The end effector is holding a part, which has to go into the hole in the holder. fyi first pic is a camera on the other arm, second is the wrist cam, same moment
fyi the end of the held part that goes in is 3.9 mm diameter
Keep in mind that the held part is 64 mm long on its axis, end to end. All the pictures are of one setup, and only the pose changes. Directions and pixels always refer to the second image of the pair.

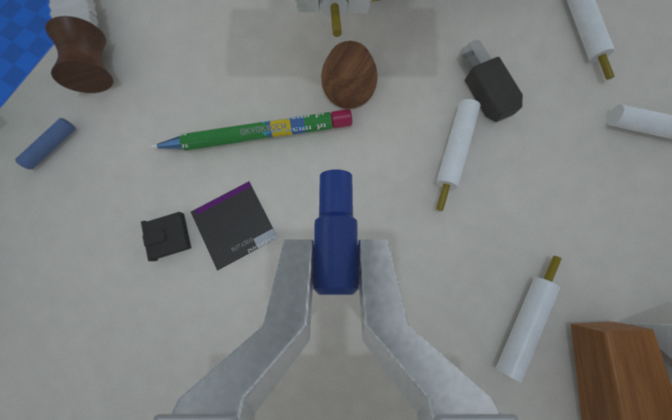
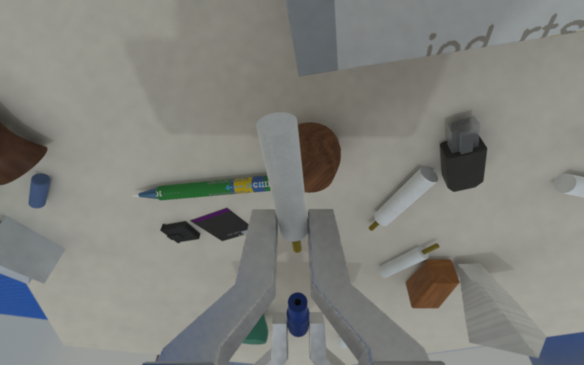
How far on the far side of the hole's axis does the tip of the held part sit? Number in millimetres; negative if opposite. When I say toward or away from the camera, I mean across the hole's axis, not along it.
-3.1
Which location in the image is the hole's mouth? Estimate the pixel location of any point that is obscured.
(297, 302)
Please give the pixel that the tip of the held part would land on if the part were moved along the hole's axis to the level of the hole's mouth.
(298, 307)

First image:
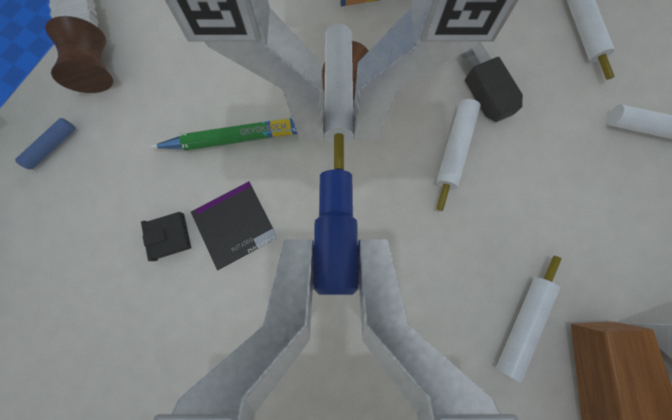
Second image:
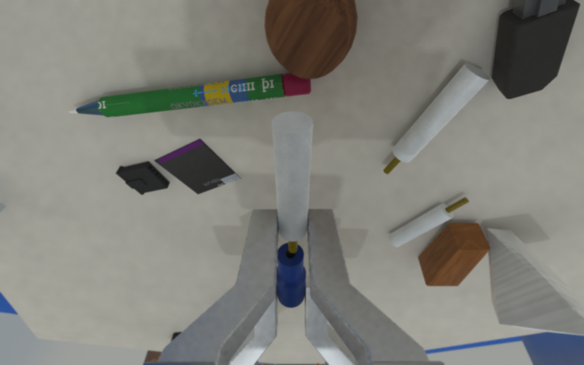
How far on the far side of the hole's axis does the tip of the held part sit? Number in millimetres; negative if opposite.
0.6
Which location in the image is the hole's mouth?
(290, 254)
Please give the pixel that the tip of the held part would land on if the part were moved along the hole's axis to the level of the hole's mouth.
(292, 252)

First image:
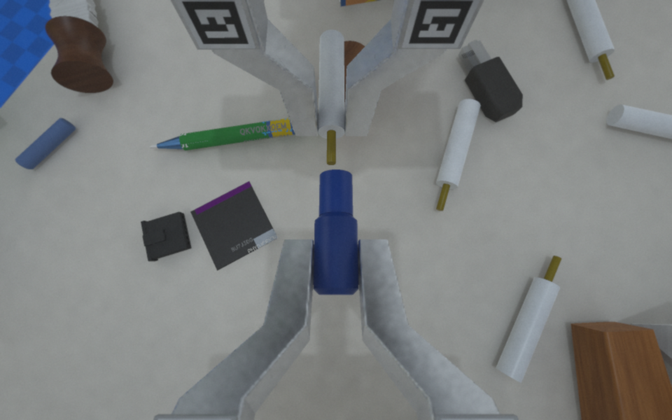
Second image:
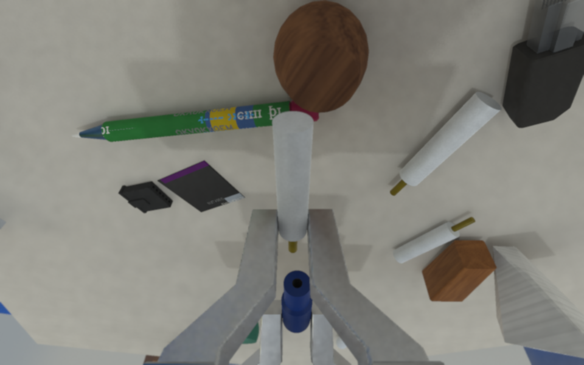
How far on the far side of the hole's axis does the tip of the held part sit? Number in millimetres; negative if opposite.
10.5
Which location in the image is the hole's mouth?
(297, 283)
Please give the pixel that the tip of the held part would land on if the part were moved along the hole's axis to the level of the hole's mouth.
(292, 261)

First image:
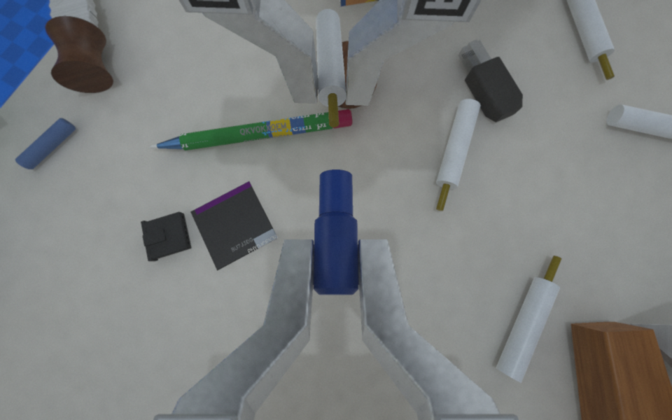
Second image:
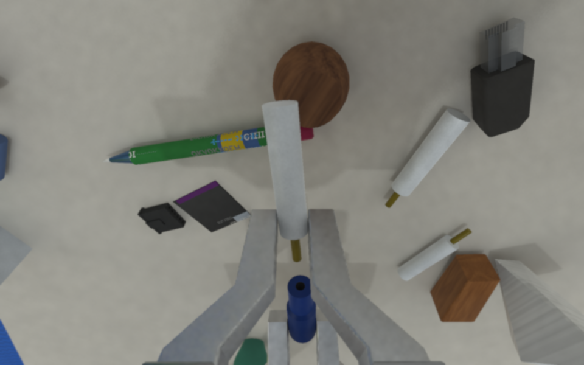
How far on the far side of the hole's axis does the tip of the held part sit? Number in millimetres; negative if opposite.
-1.2
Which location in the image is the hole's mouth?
(300, 286)
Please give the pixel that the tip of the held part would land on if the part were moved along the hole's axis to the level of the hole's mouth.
(298, 288)

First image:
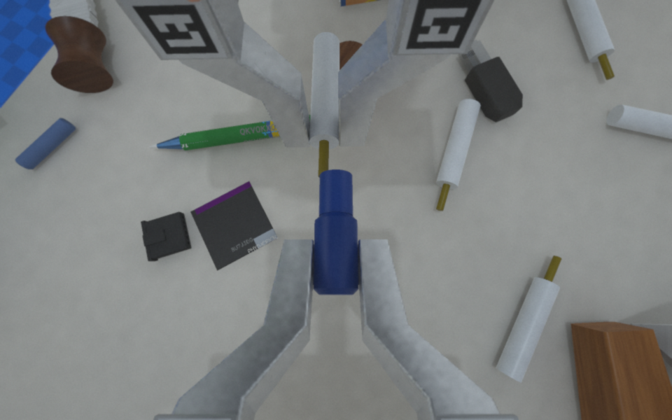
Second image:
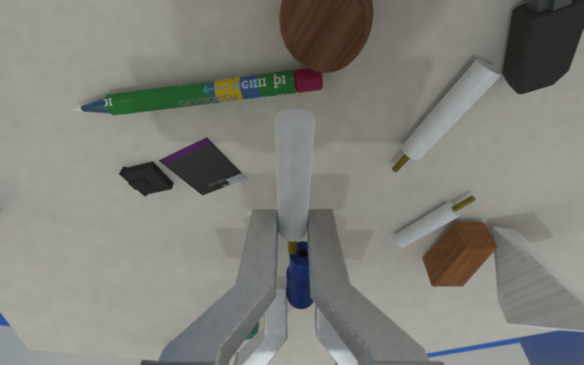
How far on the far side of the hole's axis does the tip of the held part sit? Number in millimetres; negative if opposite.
0.6
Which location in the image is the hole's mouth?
(303, 252)
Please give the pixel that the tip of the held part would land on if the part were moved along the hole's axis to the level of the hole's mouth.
(292, 251)
